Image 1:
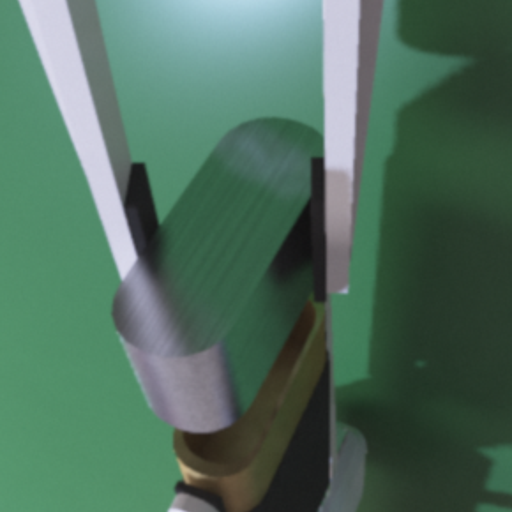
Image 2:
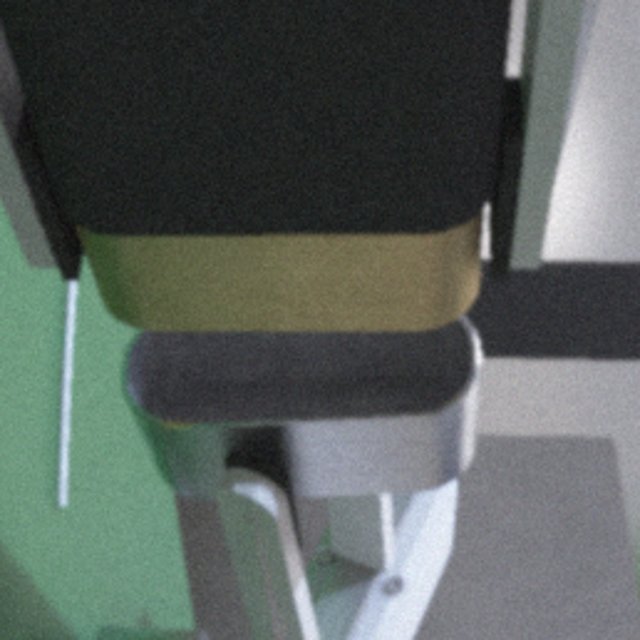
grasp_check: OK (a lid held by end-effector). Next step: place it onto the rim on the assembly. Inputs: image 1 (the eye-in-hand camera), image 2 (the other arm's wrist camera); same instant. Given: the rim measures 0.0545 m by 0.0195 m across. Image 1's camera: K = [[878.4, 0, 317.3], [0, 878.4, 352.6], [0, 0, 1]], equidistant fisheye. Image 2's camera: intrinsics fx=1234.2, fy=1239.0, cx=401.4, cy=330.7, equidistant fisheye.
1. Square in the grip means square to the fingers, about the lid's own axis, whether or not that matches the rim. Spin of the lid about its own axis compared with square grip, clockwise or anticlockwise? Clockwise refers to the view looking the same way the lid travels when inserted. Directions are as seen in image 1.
clockwise
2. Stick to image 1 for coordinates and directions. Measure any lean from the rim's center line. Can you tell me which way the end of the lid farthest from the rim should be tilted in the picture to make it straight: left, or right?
Right
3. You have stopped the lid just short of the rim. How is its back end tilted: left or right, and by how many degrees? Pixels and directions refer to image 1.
Left, 1.7°
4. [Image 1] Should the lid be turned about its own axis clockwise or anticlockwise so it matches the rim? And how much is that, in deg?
anticlockwise, 2.2°
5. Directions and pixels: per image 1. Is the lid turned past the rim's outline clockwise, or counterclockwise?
clockwise
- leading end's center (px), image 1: [243, 311]
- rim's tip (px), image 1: [251, 370]
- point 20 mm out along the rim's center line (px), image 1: [243, 320]
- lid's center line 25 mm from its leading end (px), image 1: [227, 233]
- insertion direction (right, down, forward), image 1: [0.01, 0.53, 0.85]
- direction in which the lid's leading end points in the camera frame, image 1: [0.04, 0.52, 0.85]
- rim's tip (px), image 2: [286, 272]
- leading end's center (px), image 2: [297, 360]
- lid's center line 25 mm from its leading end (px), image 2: [311, 433]
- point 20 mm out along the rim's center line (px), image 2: [296, 348]
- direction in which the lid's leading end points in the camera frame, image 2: [-0.02, -0.53, -0.85]
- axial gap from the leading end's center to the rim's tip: 23 mm
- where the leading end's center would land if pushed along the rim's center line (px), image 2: [286, 273]
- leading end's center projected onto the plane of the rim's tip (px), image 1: [251, 370]
